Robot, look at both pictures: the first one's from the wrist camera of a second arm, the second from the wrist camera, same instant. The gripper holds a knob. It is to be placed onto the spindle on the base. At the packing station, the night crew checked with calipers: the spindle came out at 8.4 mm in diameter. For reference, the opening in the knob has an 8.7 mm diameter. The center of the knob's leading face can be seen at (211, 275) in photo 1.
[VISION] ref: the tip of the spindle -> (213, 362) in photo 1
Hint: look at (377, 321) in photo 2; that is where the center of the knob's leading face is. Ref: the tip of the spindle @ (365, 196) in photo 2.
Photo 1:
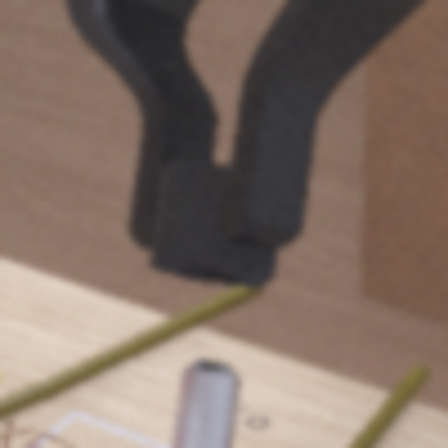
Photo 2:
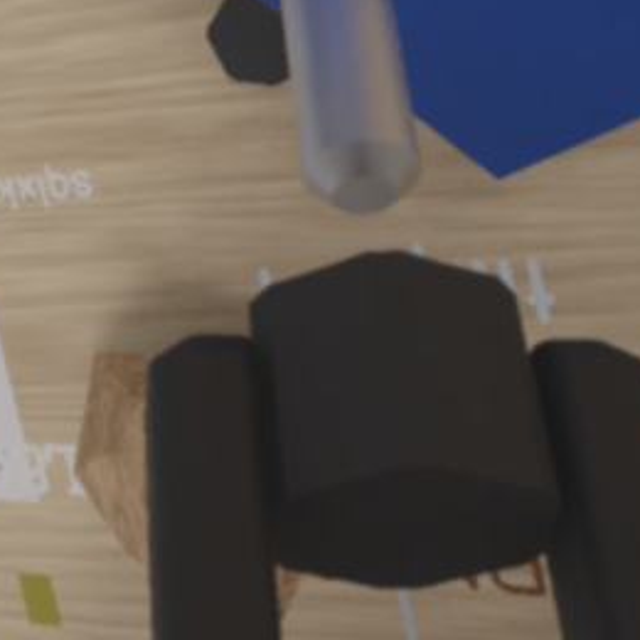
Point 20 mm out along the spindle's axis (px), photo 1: (233, 219)
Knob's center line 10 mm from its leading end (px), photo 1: (221, 203)
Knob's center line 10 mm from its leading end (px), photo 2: (399, 473)
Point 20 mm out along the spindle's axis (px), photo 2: (406, 471)
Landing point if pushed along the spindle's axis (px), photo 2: (355, 171)
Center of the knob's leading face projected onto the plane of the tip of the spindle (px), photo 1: (199, 358)
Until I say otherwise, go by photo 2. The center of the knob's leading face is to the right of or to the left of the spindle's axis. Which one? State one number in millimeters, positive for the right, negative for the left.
0
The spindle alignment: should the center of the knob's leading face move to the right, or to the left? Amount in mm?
0 mm
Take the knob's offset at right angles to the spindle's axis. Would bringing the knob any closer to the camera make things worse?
Yes
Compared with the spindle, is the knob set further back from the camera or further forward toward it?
Further forward
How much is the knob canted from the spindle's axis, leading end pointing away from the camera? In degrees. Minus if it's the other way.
0
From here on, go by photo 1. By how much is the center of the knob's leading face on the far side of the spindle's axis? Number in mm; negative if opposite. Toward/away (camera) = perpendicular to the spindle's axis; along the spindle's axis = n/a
-3
